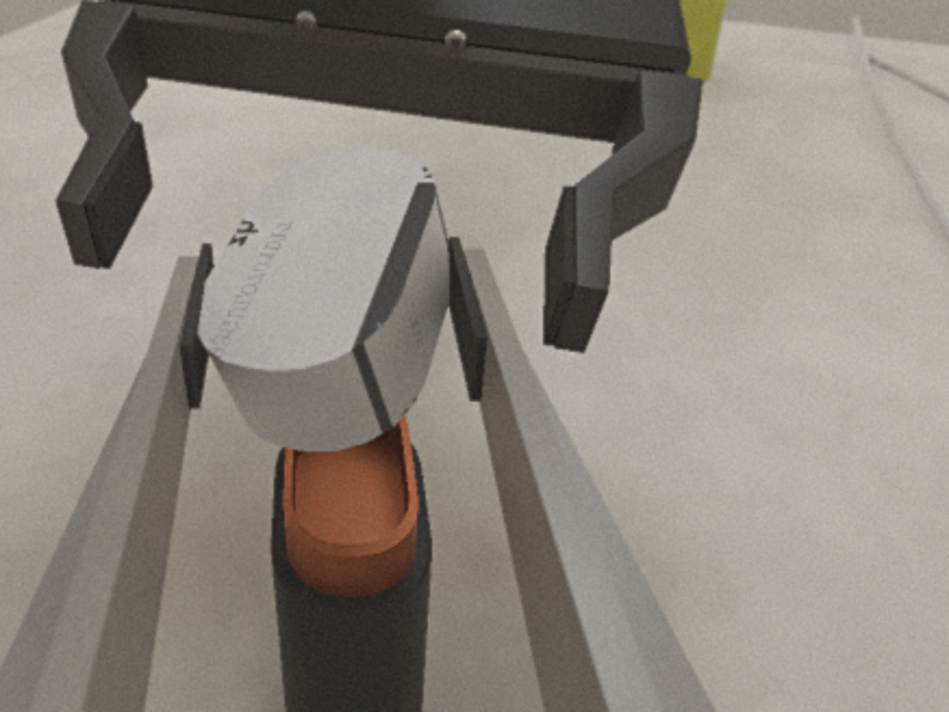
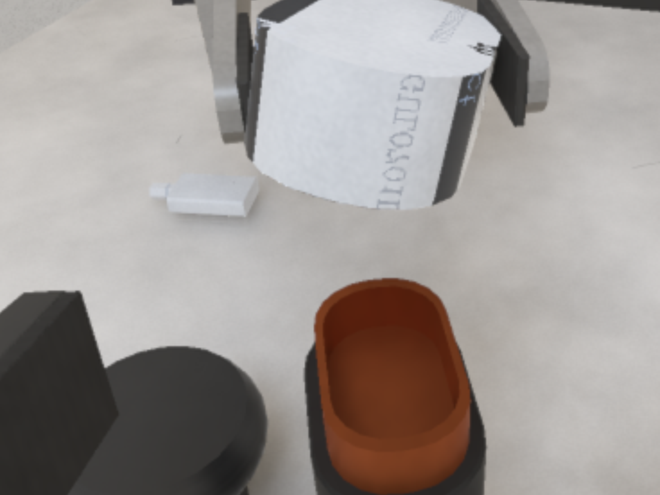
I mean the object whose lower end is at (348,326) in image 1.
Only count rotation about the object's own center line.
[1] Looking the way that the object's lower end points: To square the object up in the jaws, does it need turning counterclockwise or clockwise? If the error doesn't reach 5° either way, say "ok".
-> counterclockwise
